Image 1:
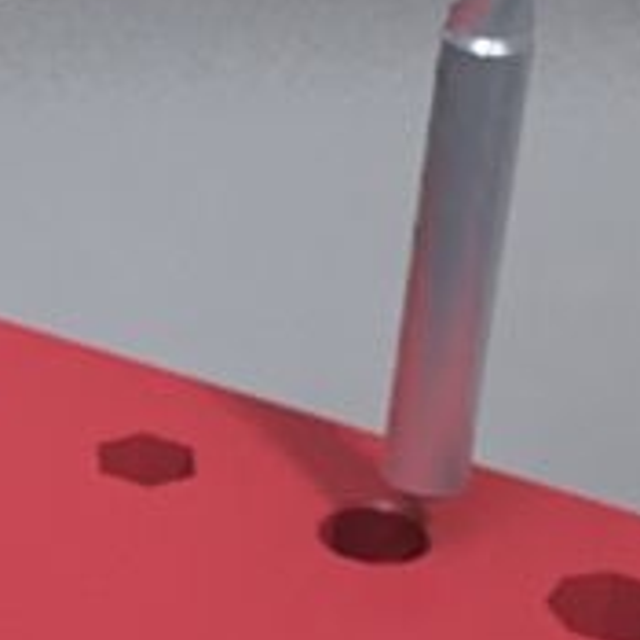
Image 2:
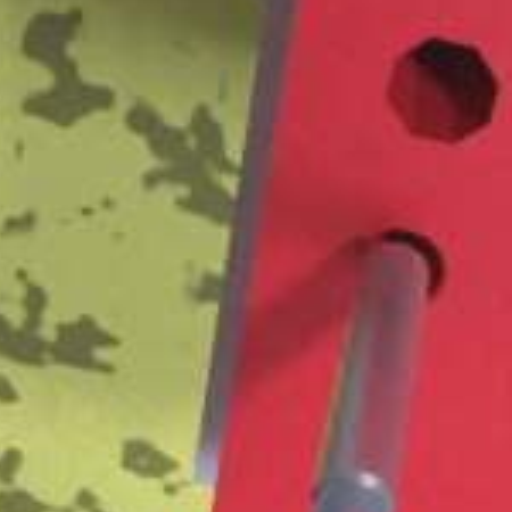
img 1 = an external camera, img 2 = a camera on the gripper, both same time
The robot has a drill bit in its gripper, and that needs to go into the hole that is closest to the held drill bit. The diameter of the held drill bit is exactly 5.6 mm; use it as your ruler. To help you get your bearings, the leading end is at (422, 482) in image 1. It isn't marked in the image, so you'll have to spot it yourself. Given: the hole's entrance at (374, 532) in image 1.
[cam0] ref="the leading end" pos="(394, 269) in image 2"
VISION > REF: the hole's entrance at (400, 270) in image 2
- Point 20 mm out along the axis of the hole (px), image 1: (408, 249)
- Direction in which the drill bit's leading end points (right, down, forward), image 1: [-0.11, 0.91, 0.39]
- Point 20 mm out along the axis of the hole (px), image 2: (384, 414)
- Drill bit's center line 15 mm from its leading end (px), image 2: (375, 375)
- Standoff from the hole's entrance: 4.1 mm
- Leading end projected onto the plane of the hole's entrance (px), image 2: (397, 242)
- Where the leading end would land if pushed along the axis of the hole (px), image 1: (415, 538)

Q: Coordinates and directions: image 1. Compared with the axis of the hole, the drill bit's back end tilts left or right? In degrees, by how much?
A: Right, 1°

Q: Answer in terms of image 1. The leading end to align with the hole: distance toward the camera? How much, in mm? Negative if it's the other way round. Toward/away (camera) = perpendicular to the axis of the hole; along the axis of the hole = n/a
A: -0.2

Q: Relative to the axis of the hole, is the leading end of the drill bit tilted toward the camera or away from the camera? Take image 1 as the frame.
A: Toward

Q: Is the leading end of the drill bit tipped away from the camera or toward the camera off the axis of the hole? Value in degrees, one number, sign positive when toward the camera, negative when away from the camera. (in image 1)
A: 2
